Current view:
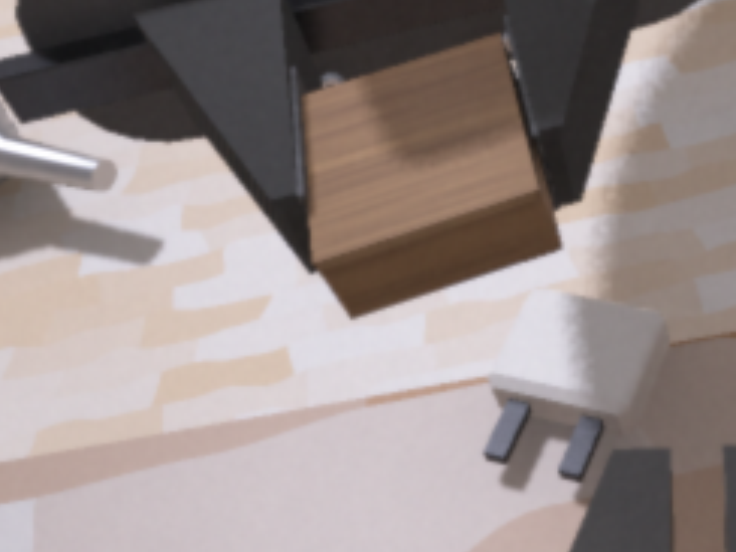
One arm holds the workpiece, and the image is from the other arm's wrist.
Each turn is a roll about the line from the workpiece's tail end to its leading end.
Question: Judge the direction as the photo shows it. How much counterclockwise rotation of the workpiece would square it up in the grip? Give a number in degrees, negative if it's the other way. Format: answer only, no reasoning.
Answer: -5

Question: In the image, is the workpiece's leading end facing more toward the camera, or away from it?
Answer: toward
